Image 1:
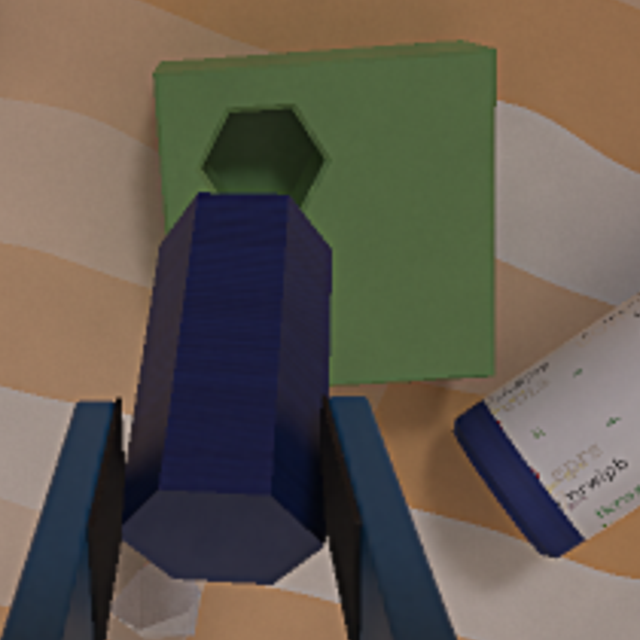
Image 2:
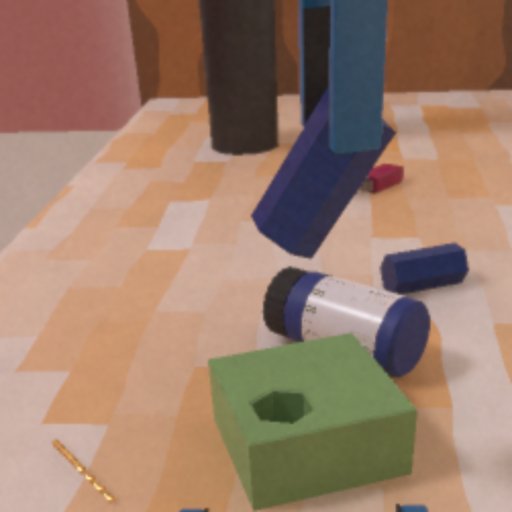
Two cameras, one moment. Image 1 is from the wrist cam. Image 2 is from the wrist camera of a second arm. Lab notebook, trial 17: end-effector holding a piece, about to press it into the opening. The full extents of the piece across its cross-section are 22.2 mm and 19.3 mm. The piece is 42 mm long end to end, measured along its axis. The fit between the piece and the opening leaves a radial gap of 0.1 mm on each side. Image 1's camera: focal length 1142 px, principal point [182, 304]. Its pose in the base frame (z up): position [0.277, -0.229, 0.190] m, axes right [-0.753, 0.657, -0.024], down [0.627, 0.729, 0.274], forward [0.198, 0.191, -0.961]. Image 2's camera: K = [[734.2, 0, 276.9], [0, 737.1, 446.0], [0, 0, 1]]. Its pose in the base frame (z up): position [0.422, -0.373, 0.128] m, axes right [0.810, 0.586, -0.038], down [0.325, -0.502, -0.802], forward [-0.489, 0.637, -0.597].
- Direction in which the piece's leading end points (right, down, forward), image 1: [0.10, -0.76, 0.64]
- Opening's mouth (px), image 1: [263, 165]
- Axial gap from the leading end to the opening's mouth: 62.8 mm
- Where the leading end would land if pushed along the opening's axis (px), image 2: [287, 412]
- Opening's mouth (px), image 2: [282, 404]
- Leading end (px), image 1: [245, 247]
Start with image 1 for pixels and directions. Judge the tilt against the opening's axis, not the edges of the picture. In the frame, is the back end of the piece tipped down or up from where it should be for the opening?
down
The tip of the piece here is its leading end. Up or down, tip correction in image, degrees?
Down 34°
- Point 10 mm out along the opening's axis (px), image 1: [266, 174]
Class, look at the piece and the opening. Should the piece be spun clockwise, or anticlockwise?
anticlockwise
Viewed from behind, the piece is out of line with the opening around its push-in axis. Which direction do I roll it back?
Counterclockwise
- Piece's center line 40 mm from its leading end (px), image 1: [220, 523]
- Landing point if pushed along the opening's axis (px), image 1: [235, 169]
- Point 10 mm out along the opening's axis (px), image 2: [281, 380]
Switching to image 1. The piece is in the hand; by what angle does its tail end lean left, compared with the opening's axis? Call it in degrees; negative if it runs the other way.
+5
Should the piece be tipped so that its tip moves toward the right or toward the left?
Its tip should move toward the left.
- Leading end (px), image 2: [281, 237]
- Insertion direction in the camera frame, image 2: [0.04, 0.80, 0.60]
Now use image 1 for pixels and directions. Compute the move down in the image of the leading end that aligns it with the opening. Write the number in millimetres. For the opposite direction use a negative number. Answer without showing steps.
-0.7
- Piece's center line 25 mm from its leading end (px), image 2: [328, 163]
